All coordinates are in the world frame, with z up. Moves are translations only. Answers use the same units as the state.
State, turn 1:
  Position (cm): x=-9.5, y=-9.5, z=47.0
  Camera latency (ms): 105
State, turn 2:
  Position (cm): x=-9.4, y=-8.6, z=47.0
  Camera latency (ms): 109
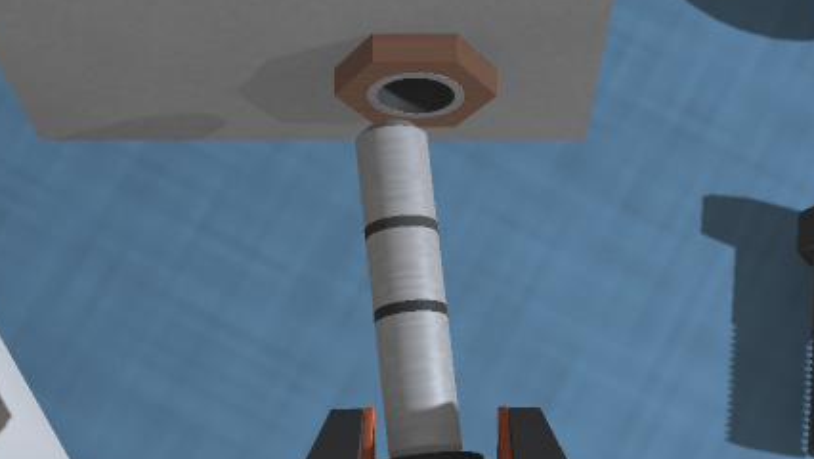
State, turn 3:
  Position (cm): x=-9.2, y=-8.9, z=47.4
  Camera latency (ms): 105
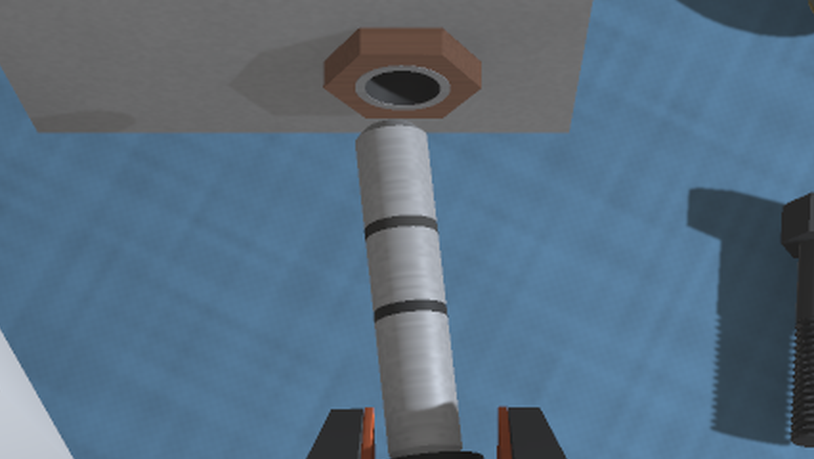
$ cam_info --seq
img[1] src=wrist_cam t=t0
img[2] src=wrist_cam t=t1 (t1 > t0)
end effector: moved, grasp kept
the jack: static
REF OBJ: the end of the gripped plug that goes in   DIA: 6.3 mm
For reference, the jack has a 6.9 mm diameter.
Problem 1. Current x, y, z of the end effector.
x=-9.2, y=-8.9, z=47.4
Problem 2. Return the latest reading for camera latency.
105 ms
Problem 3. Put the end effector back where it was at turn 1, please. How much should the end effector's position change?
x=-0.3, y=-0.6, z=-0.4
